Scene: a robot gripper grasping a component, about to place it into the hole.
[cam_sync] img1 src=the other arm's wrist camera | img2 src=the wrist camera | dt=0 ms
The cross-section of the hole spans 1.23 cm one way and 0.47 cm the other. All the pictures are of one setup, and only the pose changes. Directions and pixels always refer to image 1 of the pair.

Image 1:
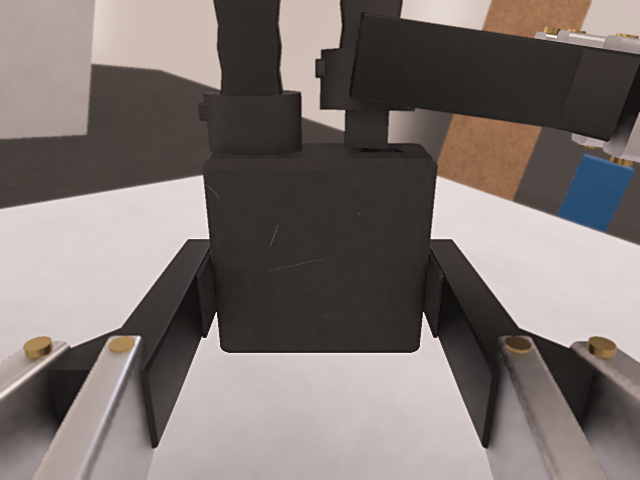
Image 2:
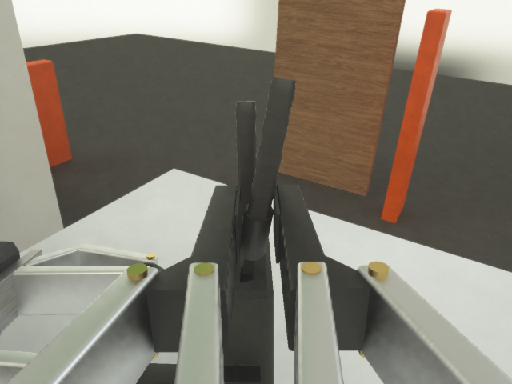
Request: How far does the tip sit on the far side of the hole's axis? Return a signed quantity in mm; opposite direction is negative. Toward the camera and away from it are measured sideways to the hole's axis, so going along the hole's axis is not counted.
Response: 0.1
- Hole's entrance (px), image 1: [380, 150]
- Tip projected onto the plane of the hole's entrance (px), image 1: [365, 149]

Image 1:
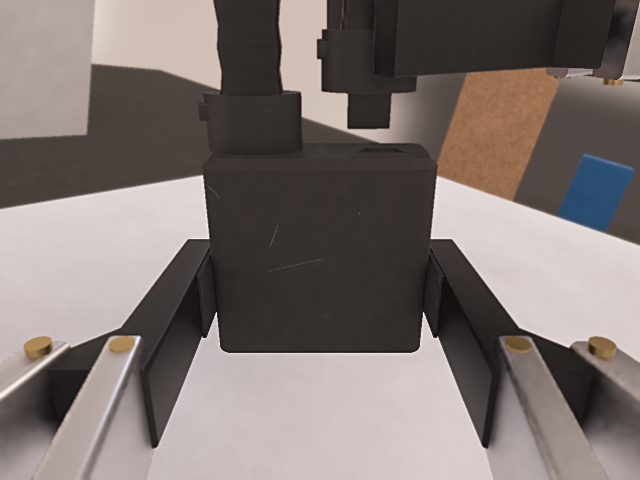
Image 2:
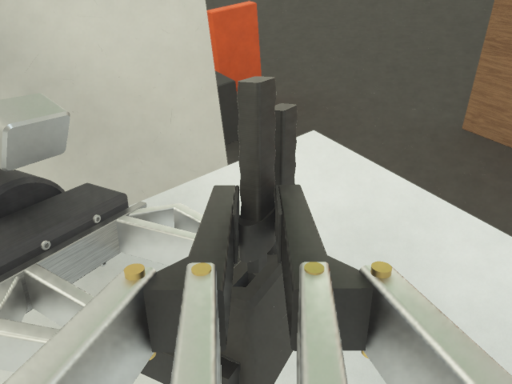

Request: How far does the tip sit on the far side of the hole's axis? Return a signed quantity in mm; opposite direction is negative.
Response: 3.5
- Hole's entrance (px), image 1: [380, 150]
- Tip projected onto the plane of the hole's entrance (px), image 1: [366, 146]

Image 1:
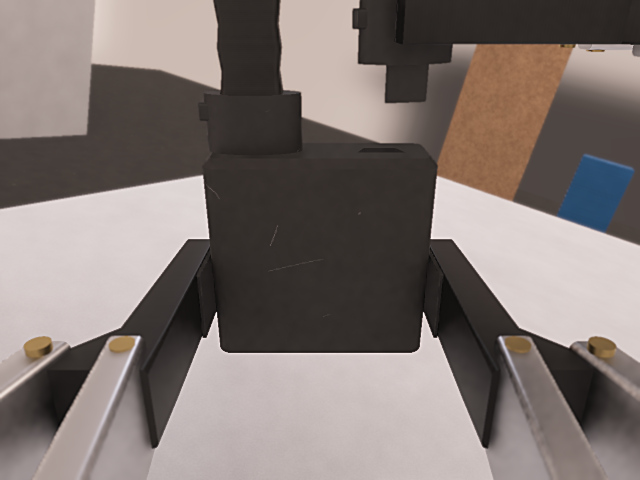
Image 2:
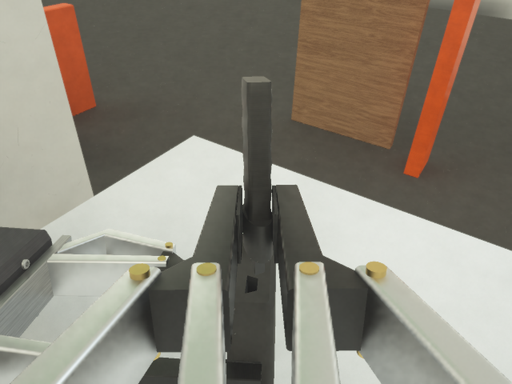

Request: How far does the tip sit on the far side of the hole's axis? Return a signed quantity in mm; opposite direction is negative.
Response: 3.5
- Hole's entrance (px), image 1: [380, 150]
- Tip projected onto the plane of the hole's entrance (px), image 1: [399, 147]

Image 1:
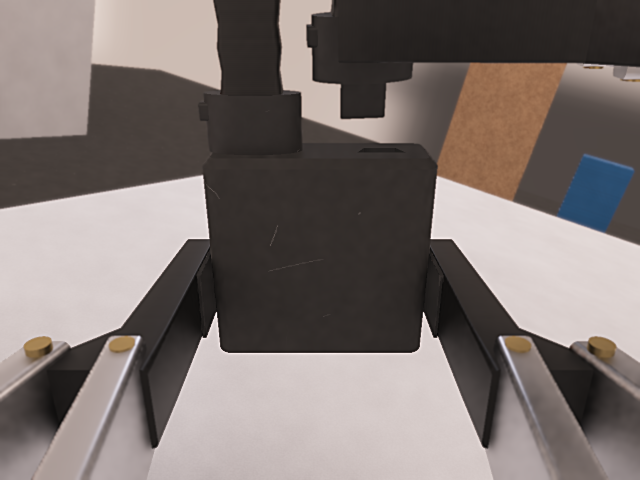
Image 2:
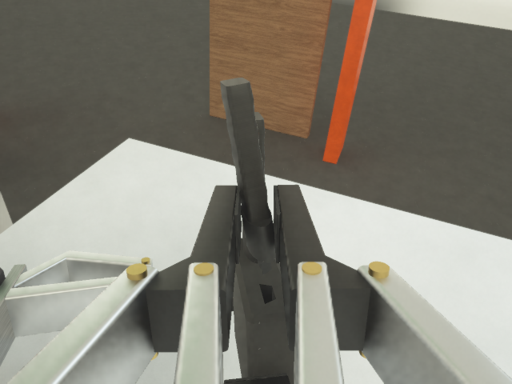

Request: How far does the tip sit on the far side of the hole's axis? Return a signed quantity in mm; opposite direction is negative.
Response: -0.8
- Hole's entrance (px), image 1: [380, 150]
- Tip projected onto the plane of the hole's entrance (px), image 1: [360, 150]

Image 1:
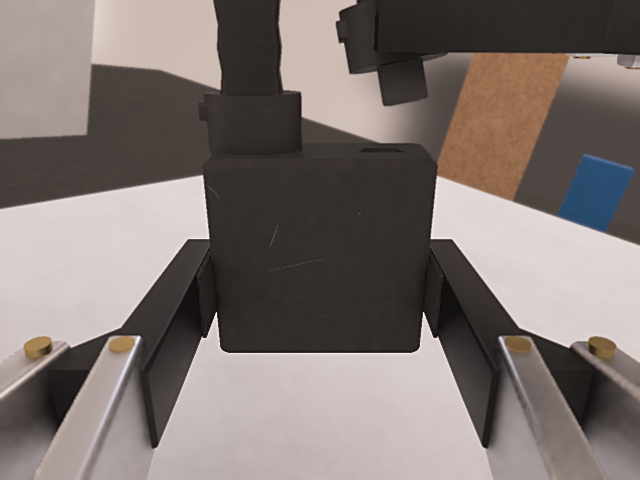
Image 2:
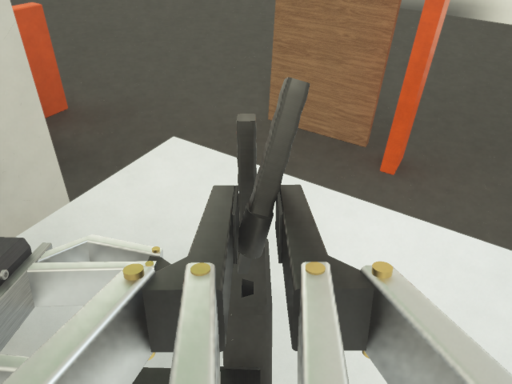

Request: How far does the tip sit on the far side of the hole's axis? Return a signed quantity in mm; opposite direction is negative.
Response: -0.8
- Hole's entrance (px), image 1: [380, 150]
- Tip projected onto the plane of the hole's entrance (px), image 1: [401, 151]

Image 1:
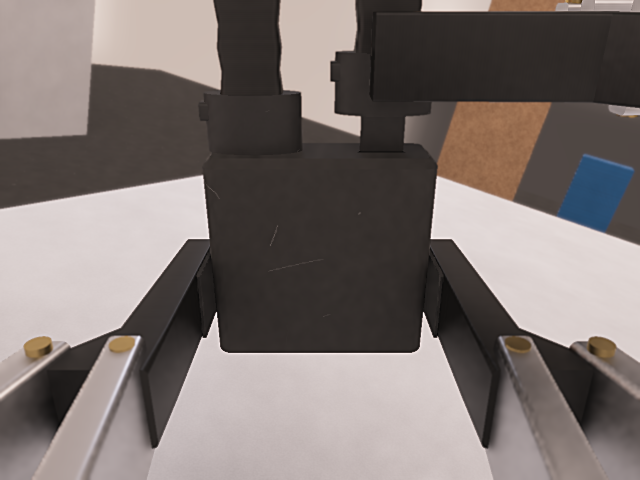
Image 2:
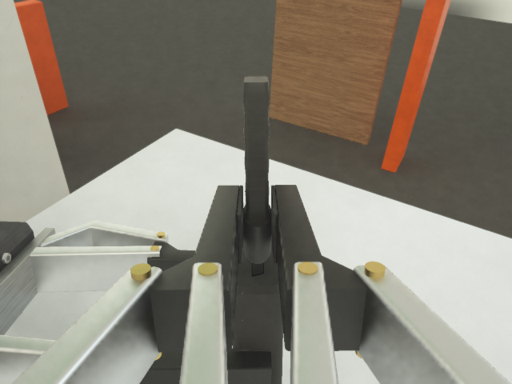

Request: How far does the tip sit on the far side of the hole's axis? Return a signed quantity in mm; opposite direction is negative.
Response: 0.0
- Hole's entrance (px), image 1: [380, 150]
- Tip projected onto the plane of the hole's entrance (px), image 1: [380, 150]
